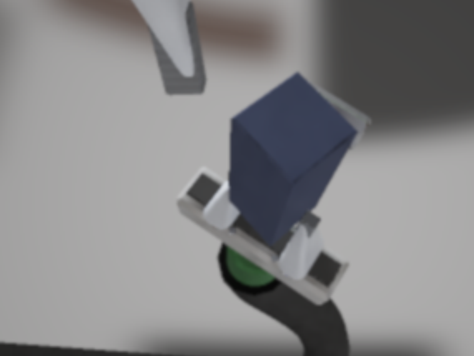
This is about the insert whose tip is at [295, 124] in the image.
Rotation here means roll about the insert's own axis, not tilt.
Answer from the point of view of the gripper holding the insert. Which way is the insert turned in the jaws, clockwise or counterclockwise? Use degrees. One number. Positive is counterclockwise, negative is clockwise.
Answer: 15
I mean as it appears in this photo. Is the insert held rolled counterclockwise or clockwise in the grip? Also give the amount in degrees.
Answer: clockwise, 15°
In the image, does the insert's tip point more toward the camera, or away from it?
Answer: toward
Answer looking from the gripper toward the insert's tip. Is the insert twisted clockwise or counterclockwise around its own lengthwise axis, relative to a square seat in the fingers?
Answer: counterclockwise
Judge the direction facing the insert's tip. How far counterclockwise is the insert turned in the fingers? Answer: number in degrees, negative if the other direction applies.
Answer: -15
